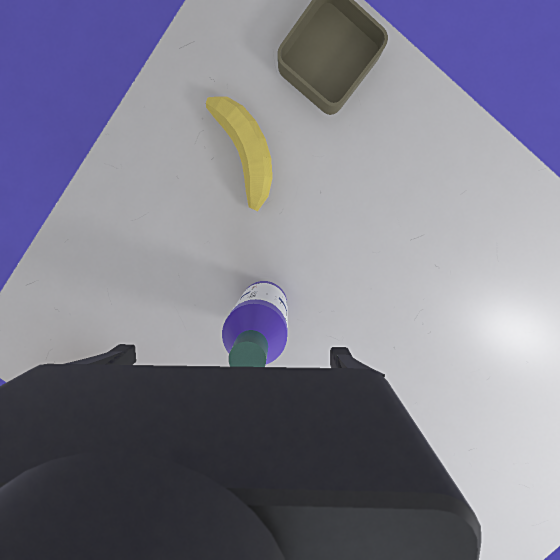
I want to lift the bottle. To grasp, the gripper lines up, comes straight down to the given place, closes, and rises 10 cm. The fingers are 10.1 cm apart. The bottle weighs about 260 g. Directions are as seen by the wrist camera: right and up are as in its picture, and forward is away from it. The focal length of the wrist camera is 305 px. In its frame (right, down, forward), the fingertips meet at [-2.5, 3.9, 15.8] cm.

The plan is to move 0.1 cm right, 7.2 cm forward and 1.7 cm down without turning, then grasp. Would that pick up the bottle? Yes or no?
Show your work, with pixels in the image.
Open fingertips: [182, 353] and [315, 355]
Their height above the table: 16.3 cm
Way in: clear.
The fingers overlap it by 0.7 cm from their tips.
Width at the pads: 2.7 cm
Once gripped, the pads press on it head-on.
Weight: about 260 g
Center of mass: [259, 319], 0.1 cm horizontally from the middle of where it's gripped
The pads can hold that.
Answer: Yes

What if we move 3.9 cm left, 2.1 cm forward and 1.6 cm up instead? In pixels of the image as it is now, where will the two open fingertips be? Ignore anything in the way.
[87, 317] and [257, 319]

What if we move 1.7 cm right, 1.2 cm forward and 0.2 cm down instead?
[177, 352] and [357, 354]

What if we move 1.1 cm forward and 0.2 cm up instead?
[145, 345] and [326, 347]

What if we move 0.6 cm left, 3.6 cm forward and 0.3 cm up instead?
[153, 335] and [311, 337]

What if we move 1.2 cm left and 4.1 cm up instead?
[113, 274] and [307, 276]

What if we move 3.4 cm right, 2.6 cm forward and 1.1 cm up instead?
[213, 325] and [380, 327]

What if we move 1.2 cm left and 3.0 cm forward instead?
[139, 341] and [302, 344]

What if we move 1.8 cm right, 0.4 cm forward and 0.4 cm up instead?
[173, 343] and [361, 346]
